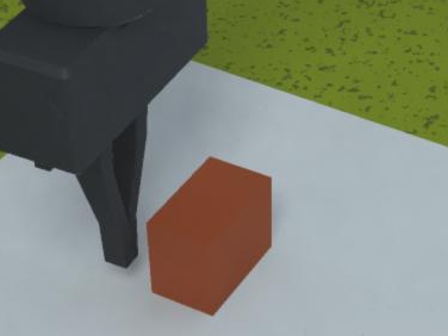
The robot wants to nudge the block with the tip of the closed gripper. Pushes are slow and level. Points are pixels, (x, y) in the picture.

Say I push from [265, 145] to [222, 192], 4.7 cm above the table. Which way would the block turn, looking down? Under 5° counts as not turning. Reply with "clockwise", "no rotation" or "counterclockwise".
no rotation
